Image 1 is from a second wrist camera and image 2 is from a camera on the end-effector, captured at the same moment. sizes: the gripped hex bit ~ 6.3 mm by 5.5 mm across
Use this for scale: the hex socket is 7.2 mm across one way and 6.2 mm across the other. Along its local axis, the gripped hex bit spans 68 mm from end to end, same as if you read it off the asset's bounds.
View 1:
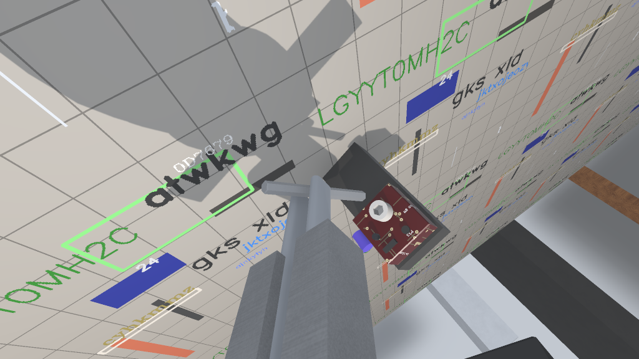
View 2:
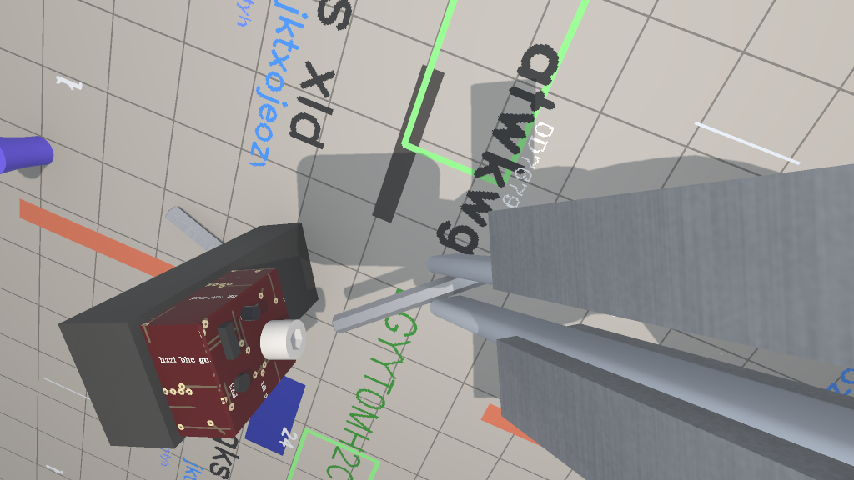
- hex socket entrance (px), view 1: [378, 209]
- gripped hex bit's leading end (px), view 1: [362, 196]
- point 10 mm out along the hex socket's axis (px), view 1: [371, 207]
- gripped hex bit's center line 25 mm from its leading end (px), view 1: [332, 193]
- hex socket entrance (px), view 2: [296, 339]
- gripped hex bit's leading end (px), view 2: [336, 324]
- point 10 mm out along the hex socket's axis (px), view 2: [326, 338]
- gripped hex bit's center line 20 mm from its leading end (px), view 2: [390, 305]
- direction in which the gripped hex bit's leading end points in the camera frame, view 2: [-0.92, 0.34, 0.19]
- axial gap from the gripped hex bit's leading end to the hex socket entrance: 9.4 mm
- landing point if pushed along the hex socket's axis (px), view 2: [310, 325]
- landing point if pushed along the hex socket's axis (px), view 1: [369, 199]
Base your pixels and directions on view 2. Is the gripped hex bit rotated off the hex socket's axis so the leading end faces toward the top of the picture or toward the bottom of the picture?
down
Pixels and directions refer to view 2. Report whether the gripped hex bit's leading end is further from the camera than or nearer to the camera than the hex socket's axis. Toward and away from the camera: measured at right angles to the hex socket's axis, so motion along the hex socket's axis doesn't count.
further
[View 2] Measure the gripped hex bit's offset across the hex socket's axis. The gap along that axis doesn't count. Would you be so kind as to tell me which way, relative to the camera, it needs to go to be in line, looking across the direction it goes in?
Toward the camera
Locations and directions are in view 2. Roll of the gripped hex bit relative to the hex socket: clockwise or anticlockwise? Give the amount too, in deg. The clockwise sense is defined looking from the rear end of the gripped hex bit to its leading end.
15° clockwise
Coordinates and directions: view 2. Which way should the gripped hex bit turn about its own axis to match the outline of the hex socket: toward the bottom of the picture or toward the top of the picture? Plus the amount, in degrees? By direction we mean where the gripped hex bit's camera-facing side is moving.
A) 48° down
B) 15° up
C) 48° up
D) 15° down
D
